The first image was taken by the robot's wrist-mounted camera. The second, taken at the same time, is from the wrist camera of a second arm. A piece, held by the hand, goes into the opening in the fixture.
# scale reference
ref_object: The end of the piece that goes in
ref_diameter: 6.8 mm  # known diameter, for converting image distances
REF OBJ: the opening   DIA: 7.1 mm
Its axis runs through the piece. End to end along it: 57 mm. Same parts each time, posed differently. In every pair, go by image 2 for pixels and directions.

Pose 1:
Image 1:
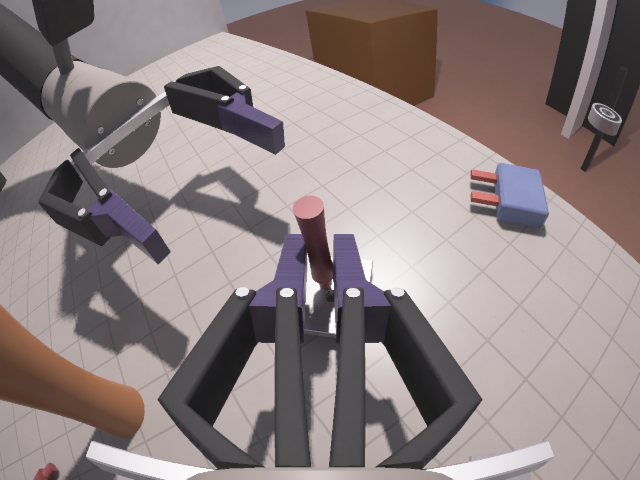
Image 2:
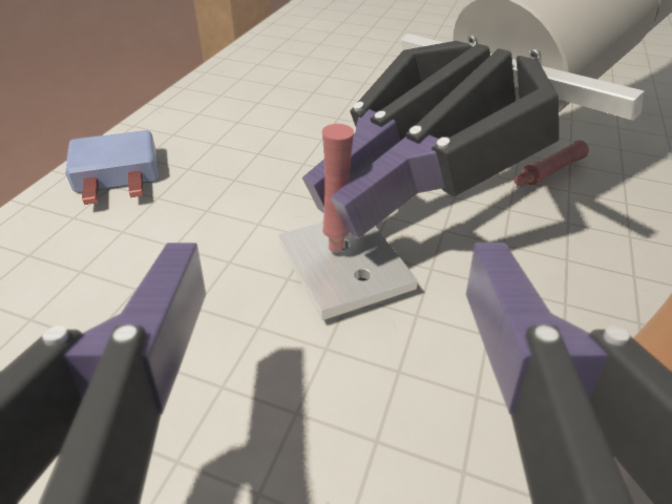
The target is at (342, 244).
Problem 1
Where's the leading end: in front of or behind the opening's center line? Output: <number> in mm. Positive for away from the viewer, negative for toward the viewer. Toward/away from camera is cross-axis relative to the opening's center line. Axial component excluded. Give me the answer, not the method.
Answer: -5.6

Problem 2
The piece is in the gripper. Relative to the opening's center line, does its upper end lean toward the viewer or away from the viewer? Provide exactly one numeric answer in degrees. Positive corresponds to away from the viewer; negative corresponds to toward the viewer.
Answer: 0

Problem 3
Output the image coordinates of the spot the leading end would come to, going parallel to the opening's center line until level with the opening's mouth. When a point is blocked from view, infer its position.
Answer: (335, 252)

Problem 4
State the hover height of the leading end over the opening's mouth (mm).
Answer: 3.0 mm

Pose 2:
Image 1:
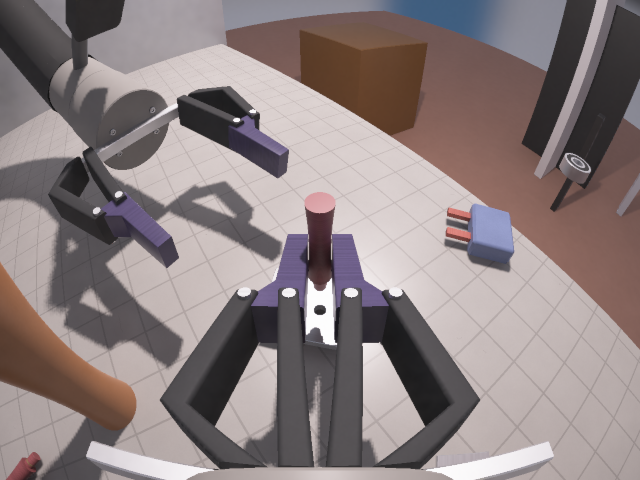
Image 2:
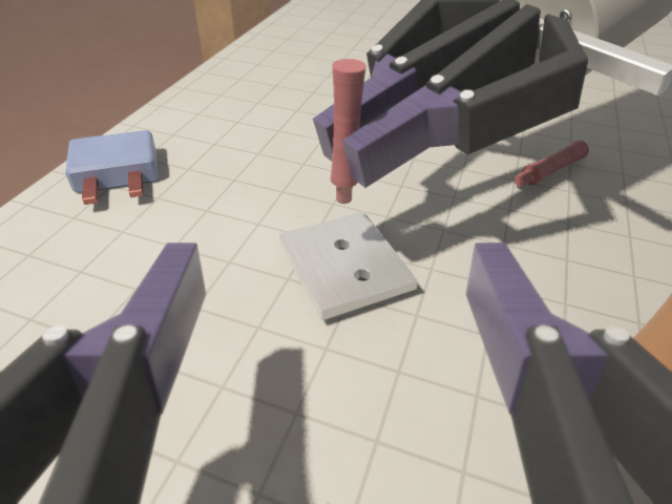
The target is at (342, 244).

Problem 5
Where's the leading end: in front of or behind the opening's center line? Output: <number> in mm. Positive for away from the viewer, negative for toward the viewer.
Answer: 0.0

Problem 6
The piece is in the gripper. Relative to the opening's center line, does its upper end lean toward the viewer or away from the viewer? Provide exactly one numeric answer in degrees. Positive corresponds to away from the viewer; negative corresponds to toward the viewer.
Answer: 0

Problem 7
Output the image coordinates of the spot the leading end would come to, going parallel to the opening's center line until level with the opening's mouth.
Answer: (342, 244)

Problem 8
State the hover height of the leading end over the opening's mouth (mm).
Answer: 25.3 mm

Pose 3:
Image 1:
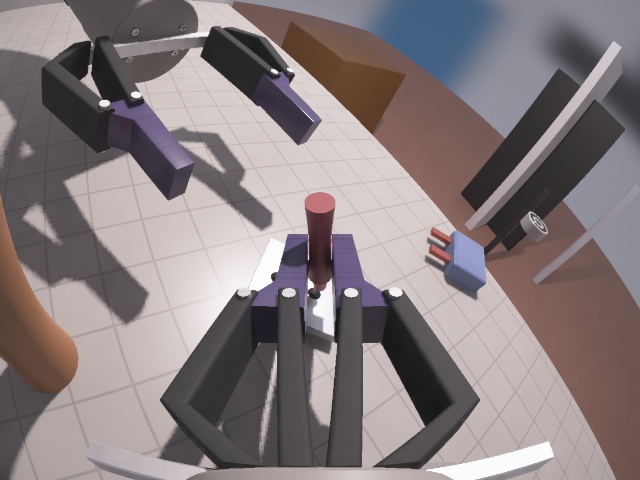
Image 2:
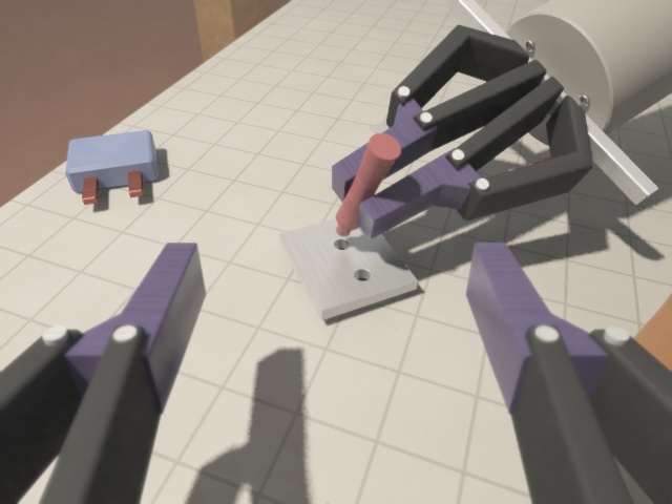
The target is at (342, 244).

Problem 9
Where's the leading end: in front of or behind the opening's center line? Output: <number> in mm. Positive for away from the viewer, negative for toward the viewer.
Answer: 0.1

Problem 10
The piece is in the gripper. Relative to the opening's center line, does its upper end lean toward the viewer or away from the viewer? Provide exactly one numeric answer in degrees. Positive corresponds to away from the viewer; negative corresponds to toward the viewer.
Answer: -17

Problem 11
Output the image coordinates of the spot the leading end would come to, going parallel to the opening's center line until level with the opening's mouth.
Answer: (342, 244)

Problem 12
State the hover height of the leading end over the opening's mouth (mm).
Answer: 8.0 mm

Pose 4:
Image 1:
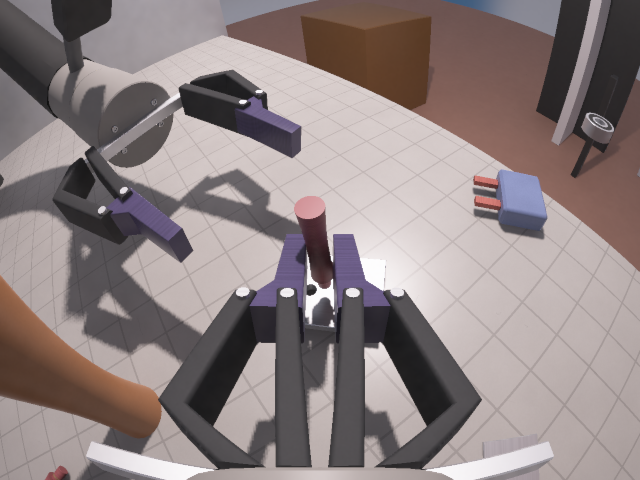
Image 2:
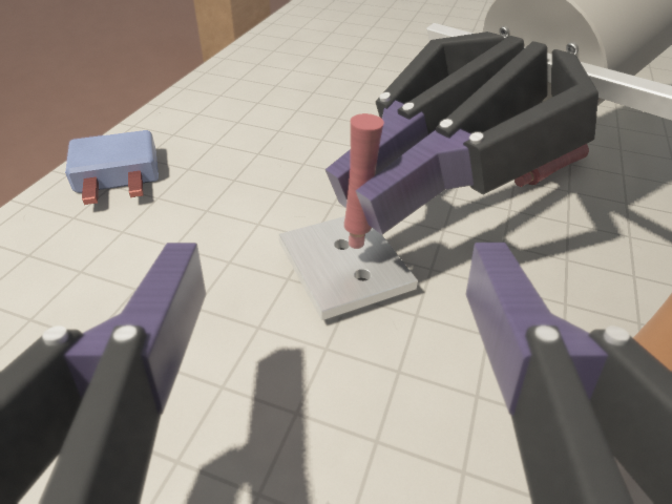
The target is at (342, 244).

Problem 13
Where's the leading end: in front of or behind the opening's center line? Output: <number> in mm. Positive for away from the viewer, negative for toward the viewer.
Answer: -10.2

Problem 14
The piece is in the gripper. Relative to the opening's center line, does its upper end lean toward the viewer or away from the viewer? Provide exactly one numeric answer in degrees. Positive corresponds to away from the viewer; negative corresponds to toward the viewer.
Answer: 0

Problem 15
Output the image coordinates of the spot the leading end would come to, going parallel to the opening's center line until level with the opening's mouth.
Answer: (355, 260)

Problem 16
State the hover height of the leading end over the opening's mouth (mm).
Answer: 9.9 mm
